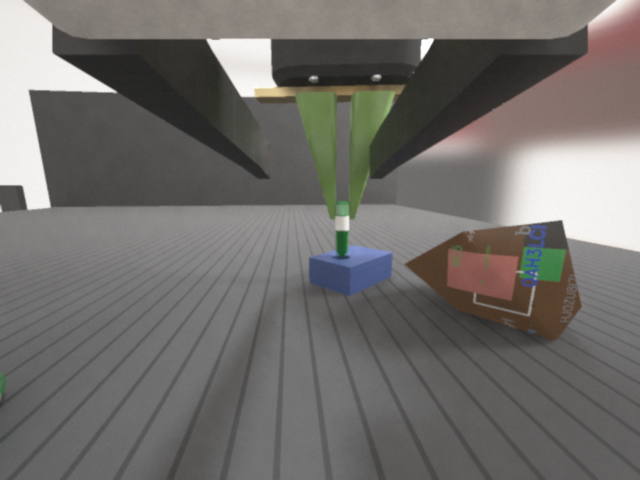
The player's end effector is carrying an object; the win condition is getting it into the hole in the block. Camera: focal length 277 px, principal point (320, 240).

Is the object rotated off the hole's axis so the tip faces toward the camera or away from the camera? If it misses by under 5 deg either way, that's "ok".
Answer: ok
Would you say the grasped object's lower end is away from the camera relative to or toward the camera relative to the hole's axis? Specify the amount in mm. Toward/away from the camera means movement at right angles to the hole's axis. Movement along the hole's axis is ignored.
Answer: Can't tell exactly from this view: somewhere between 5.0 mm toward and 7.0 mm away. I'd look again from closer, or from another side.
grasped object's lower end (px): (341, 256)
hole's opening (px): (340, 256)
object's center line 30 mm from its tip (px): (342, 212)
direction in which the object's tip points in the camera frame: [0.00, 0.98, 0.19]
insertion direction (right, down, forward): [0.00, 0.98, 0.20]
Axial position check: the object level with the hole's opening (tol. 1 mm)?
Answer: yes
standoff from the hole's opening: 0.2 mm
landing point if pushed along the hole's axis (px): (341, 257)
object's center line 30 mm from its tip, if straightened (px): (342, 212)
